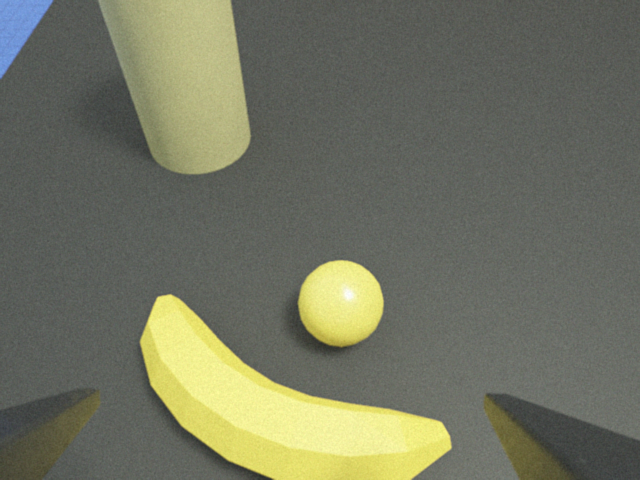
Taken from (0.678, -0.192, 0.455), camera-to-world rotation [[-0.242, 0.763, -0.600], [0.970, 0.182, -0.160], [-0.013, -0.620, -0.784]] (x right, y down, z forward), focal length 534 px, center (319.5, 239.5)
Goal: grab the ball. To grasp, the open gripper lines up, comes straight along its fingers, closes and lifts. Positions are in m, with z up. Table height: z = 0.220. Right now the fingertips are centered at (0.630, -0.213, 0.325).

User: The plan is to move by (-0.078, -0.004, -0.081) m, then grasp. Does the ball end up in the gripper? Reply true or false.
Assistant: true

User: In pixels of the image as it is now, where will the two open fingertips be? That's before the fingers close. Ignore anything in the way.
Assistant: (232, 304) and (443, 306)

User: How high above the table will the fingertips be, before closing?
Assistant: 0.023 m

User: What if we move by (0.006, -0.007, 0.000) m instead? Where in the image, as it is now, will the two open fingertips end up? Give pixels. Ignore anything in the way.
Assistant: (63, 415) and (454, 419)

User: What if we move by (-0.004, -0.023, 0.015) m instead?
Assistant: (2, 337) and (402, 341)

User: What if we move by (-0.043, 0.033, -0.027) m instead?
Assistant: (280, 329) and (575, 332)

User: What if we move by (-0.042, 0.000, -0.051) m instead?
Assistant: (199, 346) and (458, 348)

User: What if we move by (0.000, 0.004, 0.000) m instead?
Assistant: (115, 400) and (500, 405)

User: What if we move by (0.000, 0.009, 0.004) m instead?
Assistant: (129, 399) and (527, 403)

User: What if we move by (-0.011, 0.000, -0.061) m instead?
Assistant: (172, 433) and (446, 436)

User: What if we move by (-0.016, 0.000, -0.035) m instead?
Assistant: (160, 392) and (461, 396)
